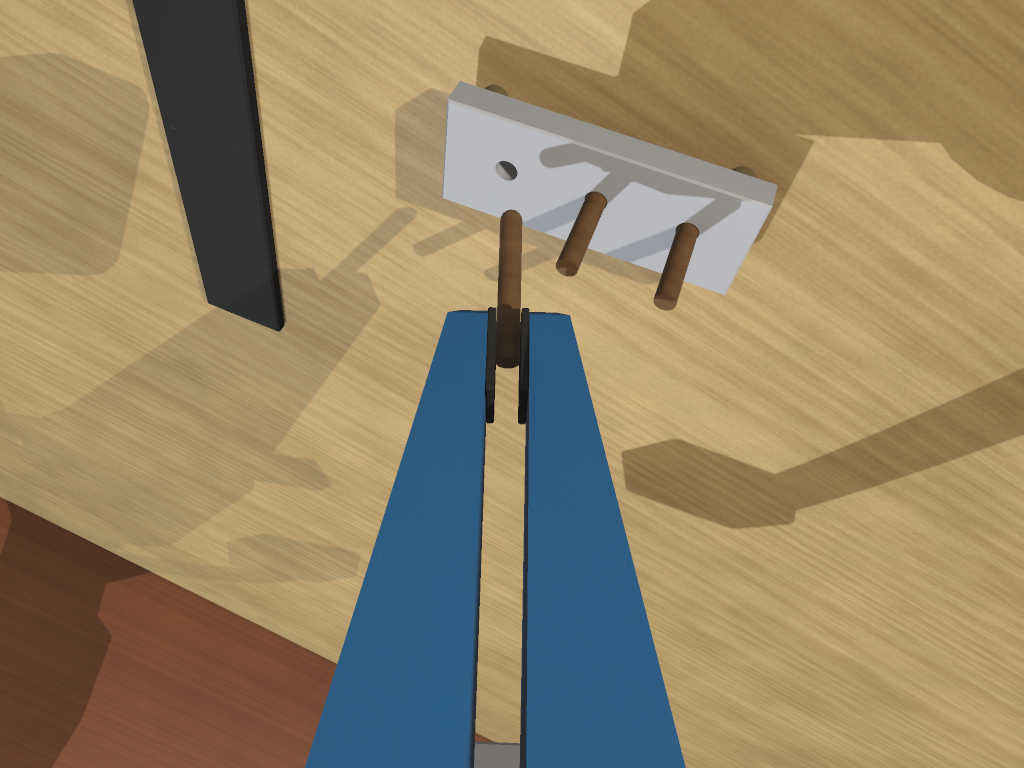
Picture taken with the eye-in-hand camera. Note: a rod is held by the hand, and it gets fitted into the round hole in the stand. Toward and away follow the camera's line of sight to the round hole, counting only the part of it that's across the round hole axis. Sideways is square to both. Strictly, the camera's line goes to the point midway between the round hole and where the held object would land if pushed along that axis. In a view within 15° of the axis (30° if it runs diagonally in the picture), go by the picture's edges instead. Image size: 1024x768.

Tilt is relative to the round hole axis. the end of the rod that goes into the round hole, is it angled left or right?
left
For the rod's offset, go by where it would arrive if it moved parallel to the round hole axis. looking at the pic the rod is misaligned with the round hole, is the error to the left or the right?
to the right
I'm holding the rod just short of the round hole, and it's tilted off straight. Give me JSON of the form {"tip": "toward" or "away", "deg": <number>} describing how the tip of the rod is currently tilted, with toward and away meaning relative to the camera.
{"tip": "toward", "deg": 2}
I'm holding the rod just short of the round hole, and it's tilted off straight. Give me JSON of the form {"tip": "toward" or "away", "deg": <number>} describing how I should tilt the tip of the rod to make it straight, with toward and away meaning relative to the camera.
{"tip": "away", "deg": 2}
